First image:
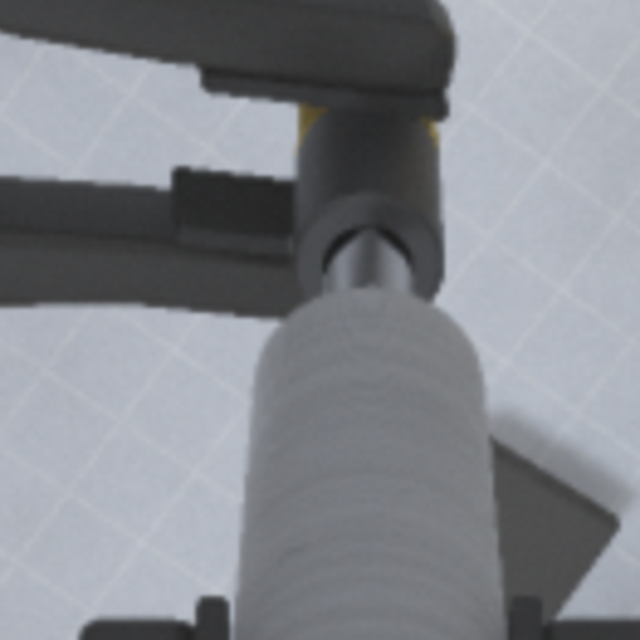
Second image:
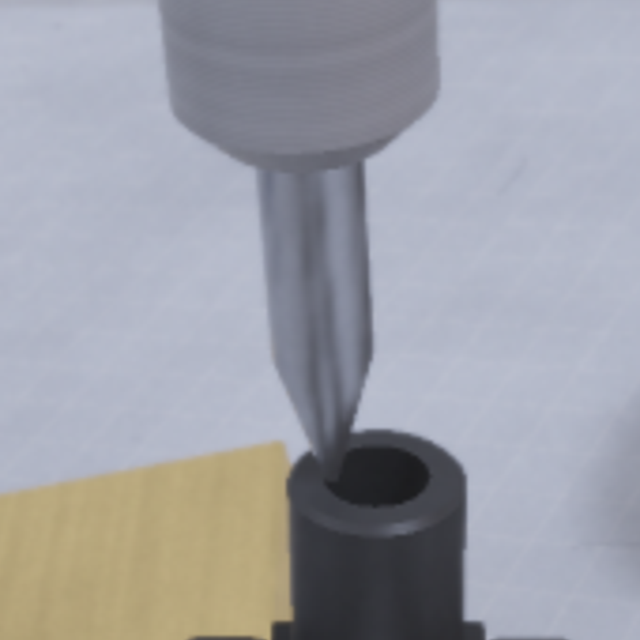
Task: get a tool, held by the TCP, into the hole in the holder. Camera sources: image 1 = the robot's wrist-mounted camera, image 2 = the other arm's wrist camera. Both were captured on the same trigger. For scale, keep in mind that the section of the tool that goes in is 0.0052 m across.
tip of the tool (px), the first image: (368, 232)
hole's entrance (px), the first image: (368, 266)
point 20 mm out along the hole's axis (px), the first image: (368, 428)
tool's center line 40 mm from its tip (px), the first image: (368, 561)
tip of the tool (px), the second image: (331, 477)
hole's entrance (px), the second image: (376, 475)
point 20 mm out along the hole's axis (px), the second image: (375, 124)
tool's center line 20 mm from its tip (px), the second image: (306, 126)
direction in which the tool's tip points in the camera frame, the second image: [0.05, 0.79, 0.61]
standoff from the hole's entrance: 0 mm
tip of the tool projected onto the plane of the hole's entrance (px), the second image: (331, 480)
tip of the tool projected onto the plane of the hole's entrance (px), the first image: (368, 231)
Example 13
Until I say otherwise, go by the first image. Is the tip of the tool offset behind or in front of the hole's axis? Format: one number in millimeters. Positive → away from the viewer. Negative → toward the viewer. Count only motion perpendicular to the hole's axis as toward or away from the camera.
-2
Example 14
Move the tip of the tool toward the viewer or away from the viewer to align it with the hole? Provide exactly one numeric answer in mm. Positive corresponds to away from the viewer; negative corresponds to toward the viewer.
2
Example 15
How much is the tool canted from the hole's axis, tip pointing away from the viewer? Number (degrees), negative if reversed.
2
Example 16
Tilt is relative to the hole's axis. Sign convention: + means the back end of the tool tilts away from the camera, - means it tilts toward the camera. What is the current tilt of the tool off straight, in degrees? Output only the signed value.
-2
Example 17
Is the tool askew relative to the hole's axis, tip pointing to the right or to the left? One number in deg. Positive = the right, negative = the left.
0
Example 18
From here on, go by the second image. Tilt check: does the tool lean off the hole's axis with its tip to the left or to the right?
right
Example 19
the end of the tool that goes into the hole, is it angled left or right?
right
